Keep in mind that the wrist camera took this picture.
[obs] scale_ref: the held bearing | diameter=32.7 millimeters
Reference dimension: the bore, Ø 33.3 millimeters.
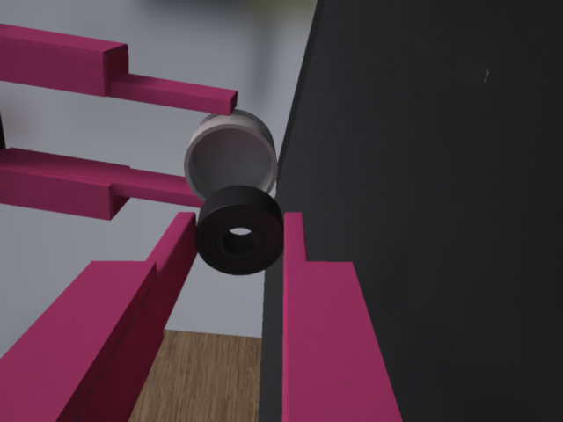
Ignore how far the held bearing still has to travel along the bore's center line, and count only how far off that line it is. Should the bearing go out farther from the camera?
No
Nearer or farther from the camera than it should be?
farther
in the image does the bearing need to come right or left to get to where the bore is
left
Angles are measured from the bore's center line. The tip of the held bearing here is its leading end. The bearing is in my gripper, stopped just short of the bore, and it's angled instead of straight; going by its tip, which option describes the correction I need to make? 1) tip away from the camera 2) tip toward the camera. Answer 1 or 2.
1
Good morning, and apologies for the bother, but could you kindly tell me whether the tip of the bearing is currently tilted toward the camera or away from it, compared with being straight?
Toward
